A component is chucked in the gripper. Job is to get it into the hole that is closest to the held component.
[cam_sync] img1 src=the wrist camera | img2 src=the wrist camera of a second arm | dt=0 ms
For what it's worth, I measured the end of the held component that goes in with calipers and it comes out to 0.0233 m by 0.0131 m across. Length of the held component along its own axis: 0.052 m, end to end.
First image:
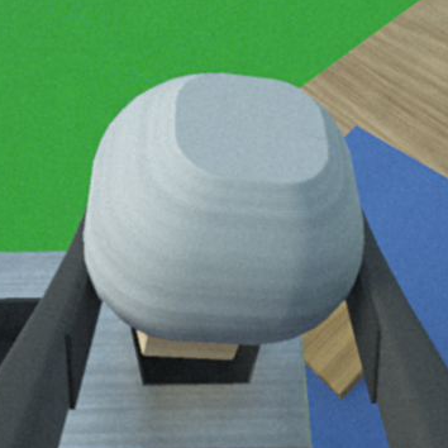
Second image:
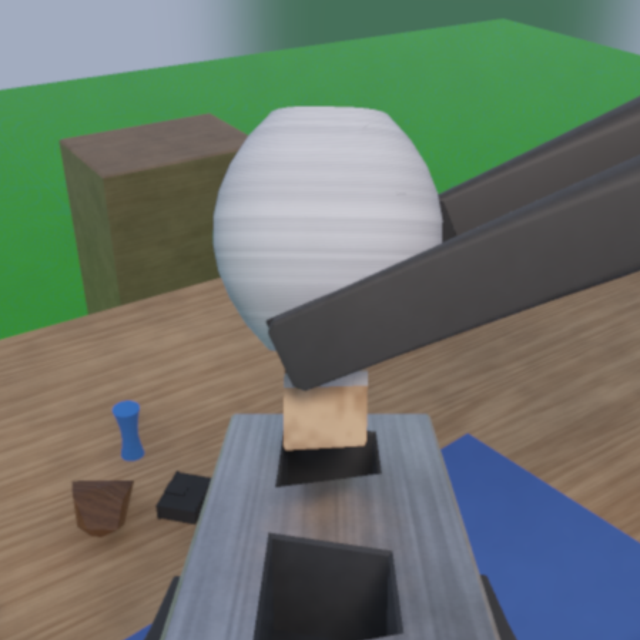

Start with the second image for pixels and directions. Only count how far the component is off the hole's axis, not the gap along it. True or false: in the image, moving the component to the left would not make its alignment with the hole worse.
False

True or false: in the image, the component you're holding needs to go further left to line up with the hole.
False

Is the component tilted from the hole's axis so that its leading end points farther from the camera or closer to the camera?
closer

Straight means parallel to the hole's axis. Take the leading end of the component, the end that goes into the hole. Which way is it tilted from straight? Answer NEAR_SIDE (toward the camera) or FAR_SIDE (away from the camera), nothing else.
NEAR_SIDE

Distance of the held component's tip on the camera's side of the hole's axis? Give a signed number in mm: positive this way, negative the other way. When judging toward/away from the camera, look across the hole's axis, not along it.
1.7

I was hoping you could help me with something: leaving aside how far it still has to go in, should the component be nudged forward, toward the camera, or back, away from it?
back

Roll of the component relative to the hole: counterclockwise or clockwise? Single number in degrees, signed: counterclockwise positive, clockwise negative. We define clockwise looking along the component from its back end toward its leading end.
2

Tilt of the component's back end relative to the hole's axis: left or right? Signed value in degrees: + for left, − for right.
-1
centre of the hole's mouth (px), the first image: (198, 337)
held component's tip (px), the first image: (187, 322)
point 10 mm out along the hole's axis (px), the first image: (196, 307)
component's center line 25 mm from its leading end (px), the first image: (214, 241)
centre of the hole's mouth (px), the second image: (329, 451)
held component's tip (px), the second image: (324, 436)
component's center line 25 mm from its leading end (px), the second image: (326, 287)
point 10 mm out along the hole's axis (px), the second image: (329, 396)
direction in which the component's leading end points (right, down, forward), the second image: [-0.02, 1.00, 0.08]
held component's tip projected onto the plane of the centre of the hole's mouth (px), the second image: (324, 455)
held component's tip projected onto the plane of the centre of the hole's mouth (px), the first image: (188, 333)
